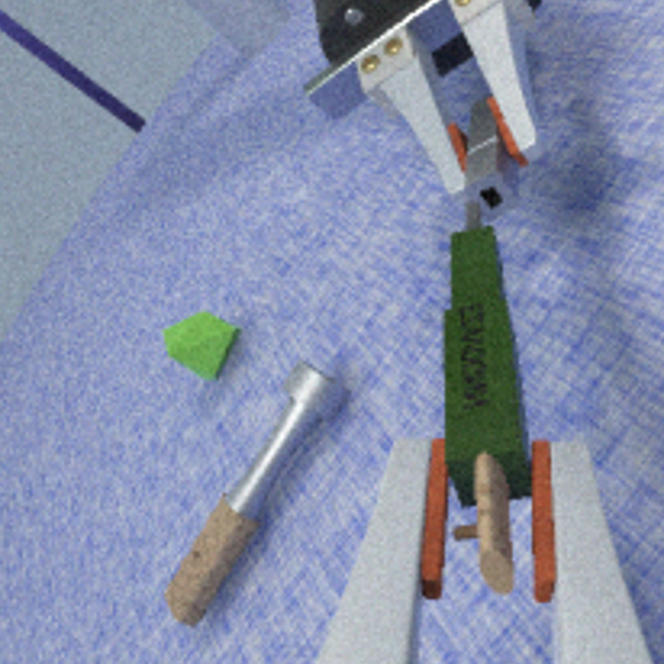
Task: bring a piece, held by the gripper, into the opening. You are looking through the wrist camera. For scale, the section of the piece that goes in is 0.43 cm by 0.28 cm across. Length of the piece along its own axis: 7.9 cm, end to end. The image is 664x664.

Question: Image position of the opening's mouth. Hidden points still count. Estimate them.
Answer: [491, 197]
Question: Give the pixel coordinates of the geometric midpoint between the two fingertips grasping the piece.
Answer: [491, 451]
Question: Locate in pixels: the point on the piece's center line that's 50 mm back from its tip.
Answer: [485, 391]
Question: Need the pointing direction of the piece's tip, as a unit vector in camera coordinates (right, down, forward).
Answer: [-0.03, -0.65, 0.76]
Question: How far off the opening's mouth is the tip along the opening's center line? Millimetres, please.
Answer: 7.1 mm
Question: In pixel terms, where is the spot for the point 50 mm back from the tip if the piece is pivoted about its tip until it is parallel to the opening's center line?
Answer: [462, 391]
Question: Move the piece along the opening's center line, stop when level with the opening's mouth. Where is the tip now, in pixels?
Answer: [474, 192]
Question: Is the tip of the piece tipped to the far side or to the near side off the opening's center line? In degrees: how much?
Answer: 0°
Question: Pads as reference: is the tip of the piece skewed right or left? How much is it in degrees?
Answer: Left, 4°
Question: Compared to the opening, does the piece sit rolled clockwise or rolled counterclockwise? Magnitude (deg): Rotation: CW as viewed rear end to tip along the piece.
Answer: Hard to tell from this view: probably between 52° clockwise and 12° clockwise. A closer look or another angle would help.
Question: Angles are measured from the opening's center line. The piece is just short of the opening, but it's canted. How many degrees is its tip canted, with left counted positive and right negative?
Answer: +4°
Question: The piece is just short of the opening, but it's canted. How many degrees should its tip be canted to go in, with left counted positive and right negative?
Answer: -4°
